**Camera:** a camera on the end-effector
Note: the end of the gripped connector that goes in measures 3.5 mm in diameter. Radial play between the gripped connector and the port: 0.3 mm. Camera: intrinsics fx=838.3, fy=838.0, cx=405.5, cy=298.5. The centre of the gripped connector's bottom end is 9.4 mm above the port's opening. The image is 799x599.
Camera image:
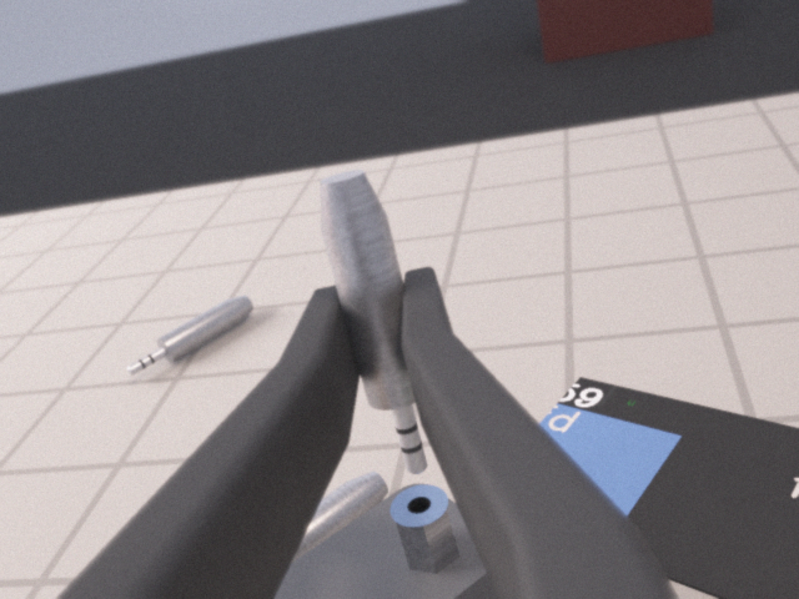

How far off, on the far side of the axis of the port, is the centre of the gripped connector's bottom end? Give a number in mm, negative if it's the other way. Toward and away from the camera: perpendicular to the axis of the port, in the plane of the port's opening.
-2.5

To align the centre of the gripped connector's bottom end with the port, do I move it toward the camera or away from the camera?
Away

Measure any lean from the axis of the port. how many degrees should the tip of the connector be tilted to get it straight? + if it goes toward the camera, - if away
-8°

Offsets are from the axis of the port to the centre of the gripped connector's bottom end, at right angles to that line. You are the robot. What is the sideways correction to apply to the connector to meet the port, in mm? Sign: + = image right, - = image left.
-1.3 mm

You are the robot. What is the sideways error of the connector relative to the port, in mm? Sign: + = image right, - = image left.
+1.3 mm

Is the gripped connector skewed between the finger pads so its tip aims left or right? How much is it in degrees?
1 degree right

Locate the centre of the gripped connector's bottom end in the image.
(417, 470)

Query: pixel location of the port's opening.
(419, 505)

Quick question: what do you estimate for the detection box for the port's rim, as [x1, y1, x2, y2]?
[407, 496, 431, 514]

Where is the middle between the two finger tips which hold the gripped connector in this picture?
(382, 320)

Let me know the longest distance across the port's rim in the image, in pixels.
24

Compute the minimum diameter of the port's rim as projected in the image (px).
16

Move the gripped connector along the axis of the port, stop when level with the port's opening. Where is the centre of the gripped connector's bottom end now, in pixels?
(429, 512)
